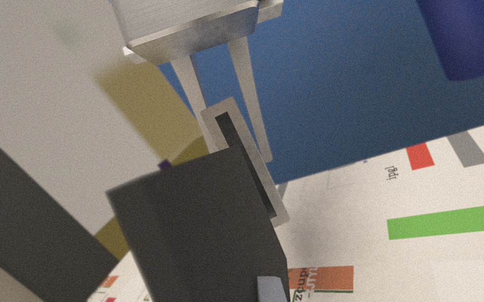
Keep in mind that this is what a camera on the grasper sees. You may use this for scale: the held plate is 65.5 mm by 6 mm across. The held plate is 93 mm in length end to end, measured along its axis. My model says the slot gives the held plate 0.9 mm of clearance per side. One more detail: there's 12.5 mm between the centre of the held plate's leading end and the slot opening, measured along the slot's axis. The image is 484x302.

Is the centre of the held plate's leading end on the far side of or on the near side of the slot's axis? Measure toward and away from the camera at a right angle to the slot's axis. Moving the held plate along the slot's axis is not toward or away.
far side
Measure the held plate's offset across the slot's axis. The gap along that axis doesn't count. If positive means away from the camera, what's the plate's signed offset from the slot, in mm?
+17.0 mm
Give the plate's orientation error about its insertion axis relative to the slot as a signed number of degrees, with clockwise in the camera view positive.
2°
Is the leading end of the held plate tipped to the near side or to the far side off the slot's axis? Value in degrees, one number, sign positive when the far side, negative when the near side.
6
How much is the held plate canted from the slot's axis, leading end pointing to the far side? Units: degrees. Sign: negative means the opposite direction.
6
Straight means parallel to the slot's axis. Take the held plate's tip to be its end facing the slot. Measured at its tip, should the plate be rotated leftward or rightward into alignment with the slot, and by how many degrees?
Leftward, 8°
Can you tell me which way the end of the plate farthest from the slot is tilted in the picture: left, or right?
Left
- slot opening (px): (247, 168)
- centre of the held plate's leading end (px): (257, 203)
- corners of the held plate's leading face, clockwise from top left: (228, 148), (238, 144), (286, 258), (276, 262)
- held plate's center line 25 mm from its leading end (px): (253, 220)
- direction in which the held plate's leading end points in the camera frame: [0.14, -0.08, 0.99]
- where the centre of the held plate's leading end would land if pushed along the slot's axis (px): (255, 195)
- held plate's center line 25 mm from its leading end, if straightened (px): (262, 225)
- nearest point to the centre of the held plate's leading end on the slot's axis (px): (247, 173)
